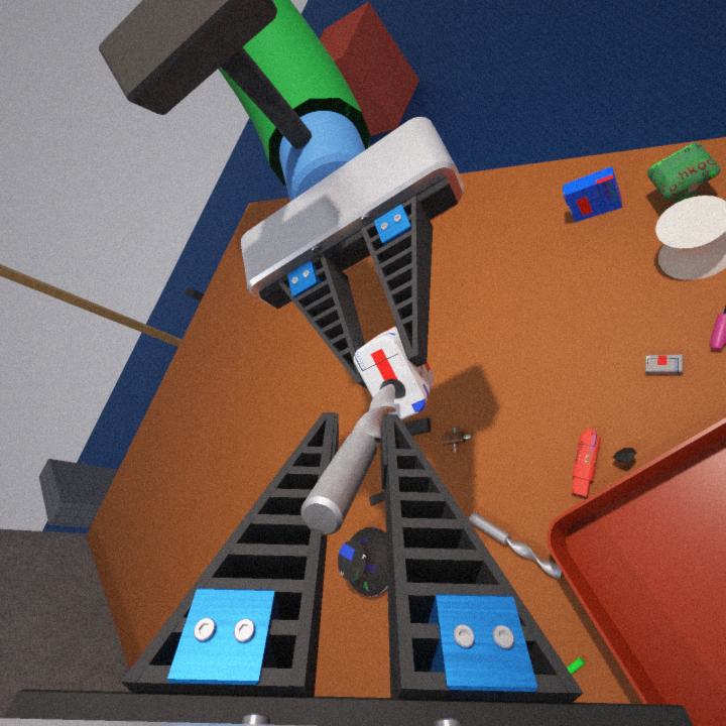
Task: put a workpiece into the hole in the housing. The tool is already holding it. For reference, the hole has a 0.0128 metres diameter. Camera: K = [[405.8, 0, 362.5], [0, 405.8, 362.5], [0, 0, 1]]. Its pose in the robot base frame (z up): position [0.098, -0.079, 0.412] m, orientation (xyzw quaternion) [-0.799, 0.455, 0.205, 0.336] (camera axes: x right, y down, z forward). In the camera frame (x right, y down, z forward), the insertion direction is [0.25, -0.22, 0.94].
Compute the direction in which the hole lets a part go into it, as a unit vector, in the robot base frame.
[0.30, 0.61, -0.73]

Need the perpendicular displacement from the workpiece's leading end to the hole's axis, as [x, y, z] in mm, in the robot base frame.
[-0.1, -0.2, -0.2]

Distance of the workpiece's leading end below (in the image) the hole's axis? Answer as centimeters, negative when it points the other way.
-0.02

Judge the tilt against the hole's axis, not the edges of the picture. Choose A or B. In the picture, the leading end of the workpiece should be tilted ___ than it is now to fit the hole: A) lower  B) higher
A

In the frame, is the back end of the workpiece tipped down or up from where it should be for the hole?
down
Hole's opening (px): x=392, y=391
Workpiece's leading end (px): x=389, y=395
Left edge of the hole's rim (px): x=379, y=390
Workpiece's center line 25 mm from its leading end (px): x=377, y=416
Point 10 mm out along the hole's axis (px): x=388, y=398
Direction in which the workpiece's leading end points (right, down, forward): [0.26, -0.27, 0.93]
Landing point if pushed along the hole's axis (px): x=392, y=391
